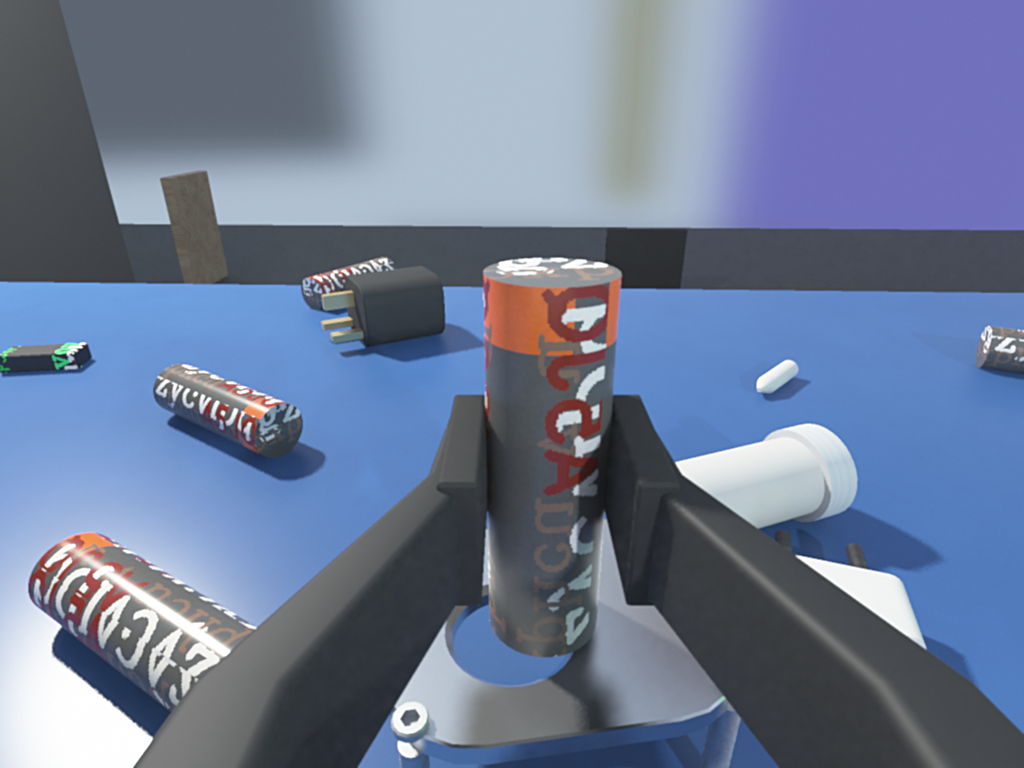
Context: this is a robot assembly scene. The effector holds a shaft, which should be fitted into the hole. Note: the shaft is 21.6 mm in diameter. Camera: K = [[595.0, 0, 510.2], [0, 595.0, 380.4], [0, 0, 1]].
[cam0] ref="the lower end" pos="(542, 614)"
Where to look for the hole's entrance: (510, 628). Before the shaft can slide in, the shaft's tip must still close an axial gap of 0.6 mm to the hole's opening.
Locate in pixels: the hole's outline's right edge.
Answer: (569, 630)
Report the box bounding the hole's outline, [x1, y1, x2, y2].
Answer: [452, 585, 569, 679]
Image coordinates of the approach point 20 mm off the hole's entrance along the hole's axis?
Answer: (510, 548)
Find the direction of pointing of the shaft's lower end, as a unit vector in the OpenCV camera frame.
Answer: [0.00, 0.92, 0.38]
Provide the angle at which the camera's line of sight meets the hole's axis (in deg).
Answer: 42
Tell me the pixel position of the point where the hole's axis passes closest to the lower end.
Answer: (510, 626)
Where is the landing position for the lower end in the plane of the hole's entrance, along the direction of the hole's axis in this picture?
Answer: (542, 616)
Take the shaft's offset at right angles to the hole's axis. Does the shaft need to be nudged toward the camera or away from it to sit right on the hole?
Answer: Toward it
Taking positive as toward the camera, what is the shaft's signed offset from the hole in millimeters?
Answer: -3.3 mm
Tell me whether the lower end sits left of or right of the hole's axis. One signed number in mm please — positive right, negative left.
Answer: 6.3
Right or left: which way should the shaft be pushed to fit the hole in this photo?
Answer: It should be pushed to the left.
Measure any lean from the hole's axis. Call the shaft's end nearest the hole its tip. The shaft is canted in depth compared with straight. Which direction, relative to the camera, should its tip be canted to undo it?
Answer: Away from the camera
